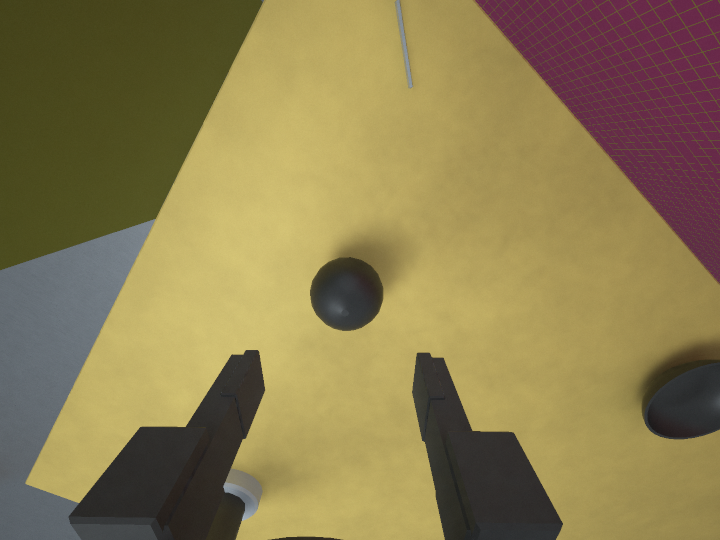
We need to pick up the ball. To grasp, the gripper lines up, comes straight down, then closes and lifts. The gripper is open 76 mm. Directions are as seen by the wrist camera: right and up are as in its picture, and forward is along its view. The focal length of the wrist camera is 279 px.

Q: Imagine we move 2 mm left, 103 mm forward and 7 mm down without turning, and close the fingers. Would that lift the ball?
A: No.

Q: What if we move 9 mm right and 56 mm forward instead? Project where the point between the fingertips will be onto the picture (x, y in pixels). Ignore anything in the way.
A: [357, 342]

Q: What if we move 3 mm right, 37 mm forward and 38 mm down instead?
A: [347, 409]

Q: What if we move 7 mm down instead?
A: [338, 385]

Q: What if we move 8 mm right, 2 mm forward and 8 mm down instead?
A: [353, 386]

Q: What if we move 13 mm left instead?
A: [311, 371]

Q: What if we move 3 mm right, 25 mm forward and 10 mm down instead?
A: [347, 372]

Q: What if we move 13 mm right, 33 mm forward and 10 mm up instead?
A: [363, 337]

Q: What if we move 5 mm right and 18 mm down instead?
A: [348, 407]
